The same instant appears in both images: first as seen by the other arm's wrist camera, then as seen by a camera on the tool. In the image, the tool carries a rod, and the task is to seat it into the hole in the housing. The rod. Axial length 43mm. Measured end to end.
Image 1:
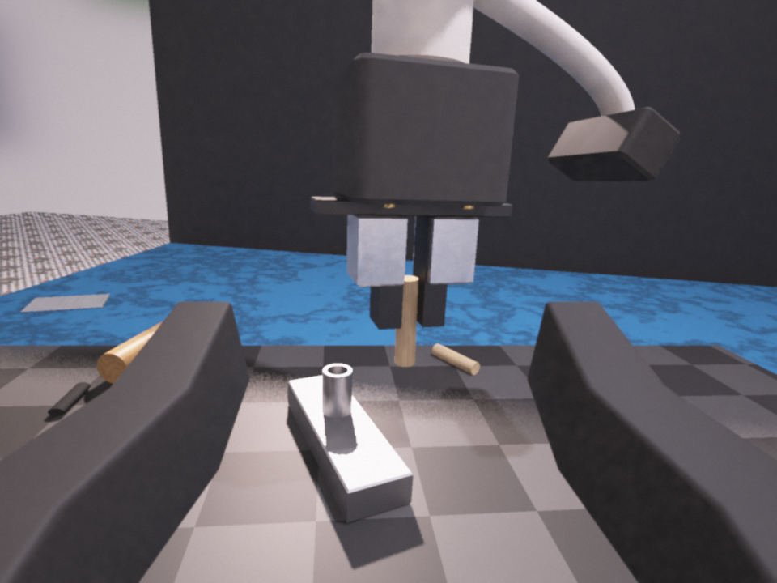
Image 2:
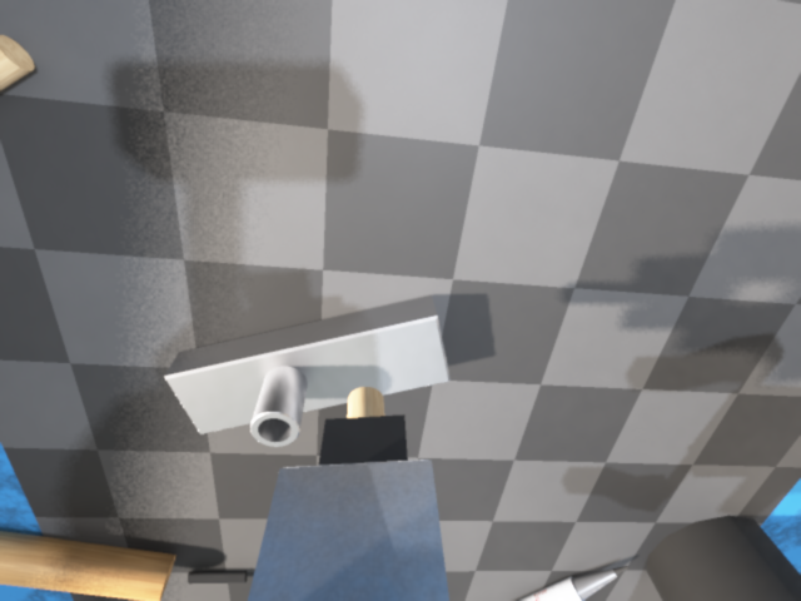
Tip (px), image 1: (404, 362)
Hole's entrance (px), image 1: (337, 370)
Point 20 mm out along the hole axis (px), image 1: (338, 337)
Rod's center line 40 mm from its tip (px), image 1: (407, 285)
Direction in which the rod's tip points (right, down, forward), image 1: [-0.02, 0.96, 0.29]
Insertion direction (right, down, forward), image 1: [-0.05, 0.96, 0.28]
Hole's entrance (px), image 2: (274, 430)
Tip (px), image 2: (366, 400)
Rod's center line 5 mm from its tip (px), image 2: (366, 413)
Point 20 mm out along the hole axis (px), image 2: (263, 478)
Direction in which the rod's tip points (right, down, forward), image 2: [-0.07, -0.51, 0.86]
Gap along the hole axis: 18.6 mm
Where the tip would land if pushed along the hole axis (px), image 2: (365, 360)
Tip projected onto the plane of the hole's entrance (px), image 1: (402, 395)
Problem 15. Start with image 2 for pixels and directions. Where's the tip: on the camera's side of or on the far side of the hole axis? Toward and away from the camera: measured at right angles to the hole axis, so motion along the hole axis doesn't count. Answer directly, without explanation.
Camera's side
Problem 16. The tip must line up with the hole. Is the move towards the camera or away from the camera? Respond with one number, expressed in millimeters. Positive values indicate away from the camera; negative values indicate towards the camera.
34.8
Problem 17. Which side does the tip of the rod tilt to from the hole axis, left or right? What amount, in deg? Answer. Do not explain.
0°
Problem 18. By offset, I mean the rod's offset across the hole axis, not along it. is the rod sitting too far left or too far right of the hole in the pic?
too far right
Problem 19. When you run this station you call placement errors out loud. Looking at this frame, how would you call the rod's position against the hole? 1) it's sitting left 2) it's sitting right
2
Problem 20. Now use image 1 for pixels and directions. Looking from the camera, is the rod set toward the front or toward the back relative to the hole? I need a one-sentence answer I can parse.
It is set toward the front.
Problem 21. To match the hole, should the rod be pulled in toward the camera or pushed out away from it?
Pushed out
